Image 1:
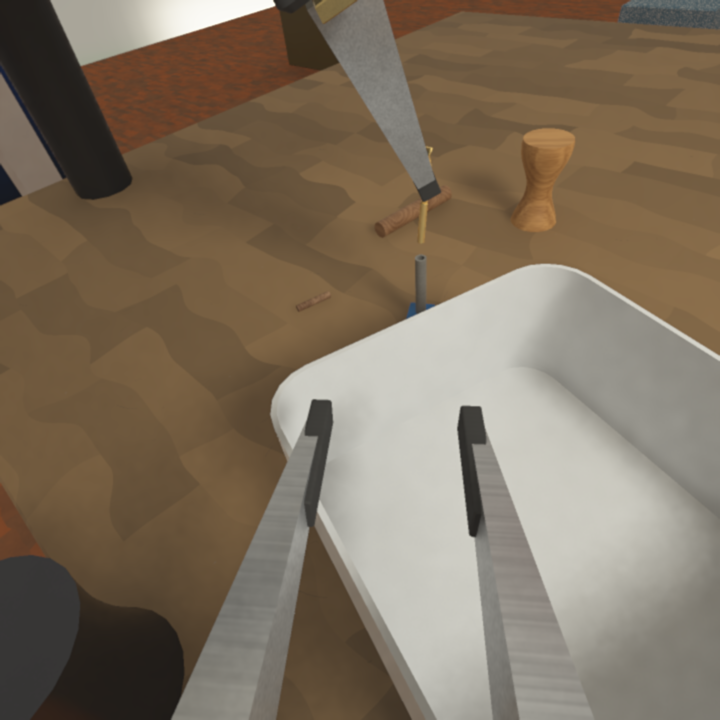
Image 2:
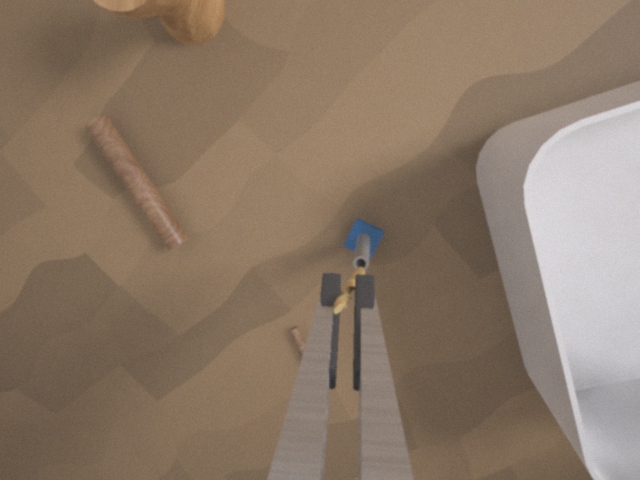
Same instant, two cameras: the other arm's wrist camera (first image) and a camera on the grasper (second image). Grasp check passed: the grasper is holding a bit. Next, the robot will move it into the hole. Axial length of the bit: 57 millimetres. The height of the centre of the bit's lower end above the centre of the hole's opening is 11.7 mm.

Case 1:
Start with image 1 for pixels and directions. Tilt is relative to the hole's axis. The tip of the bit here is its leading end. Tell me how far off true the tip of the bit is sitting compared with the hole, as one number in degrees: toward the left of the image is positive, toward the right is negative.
5°
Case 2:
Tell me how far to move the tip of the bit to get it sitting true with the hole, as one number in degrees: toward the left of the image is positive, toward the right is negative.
-5°
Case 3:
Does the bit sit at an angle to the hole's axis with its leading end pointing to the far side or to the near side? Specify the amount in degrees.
near side, 7°
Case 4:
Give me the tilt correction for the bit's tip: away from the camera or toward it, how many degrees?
Away from the camera, 7°
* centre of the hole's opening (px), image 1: x=420, y=257
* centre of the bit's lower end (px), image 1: x=420, y=242
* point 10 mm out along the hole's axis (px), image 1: x=420, y=244
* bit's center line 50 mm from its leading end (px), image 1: x=427, y=159
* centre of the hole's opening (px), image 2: x=360, y=263
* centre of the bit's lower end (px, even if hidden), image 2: x=360, y=271
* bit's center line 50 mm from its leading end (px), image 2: x=342, y=302
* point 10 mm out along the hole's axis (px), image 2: x=360, y=270
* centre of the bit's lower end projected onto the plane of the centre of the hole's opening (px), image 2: x=361, y=263
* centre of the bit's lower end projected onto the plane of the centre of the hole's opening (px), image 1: x=420, y=258
